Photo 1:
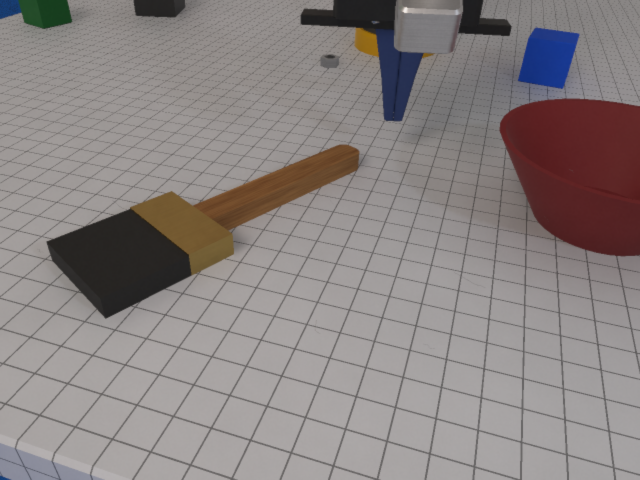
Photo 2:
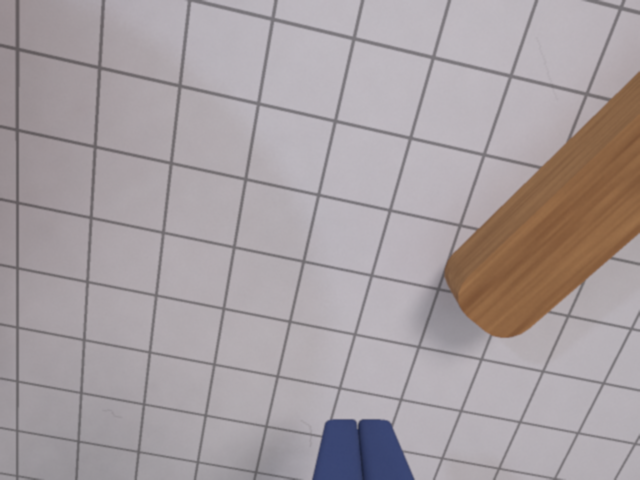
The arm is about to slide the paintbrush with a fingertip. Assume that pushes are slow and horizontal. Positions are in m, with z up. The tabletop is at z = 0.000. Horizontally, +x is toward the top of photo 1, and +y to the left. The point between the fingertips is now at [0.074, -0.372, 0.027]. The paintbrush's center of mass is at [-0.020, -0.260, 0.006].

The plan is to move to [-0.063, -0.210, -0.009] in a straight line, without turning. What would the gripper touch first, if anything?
The paintbrush
